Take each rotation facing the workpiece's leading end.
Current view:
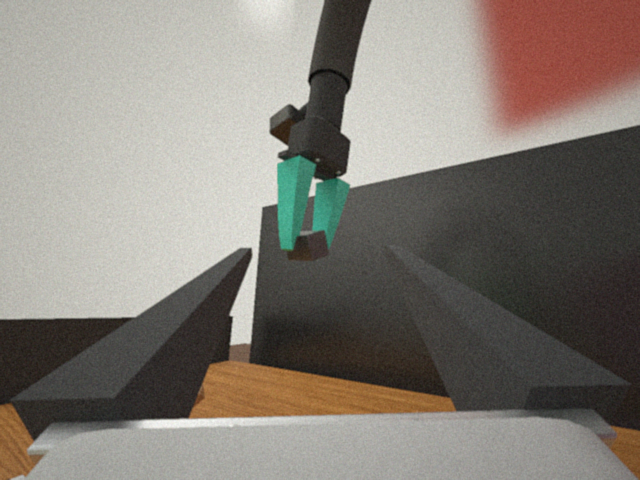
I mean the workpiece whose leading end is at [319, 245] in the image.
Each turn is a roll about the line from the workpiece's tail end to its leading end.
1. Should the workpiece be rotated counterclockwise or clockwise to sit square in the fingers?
Clockwise

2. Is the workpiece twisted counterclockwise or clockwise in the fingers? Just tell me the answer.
Counterclockwise
